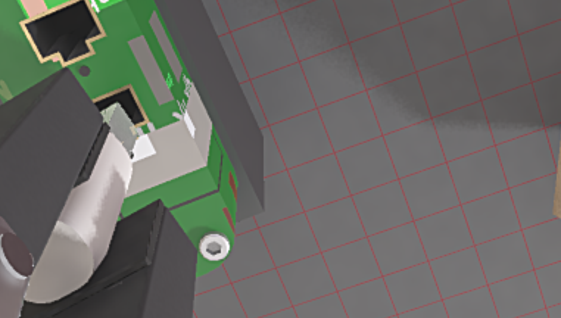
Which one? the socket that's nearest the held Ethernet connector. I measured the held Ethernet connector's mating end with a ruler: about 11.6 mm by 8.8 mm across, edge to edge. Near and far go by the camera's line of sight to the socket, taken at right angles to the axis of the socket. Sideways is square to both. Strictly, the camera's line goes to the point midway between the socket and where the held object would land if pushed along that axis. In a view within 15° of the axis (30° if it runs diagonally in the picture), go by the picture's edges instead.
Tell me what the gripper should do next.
Twist the held Ethernet connector 8° clockwise, as seen from its tail end. Then guide it straight in.
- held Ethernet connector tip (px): [101, 132]
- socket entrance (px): [108, 116]
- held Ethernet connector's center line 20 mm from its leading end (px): [81, 178]
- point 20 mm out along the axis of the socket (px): [89, 157]
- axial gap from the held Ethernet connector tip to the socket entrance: 8 mm
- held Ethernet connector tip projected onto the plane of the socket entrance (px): [108, 116]
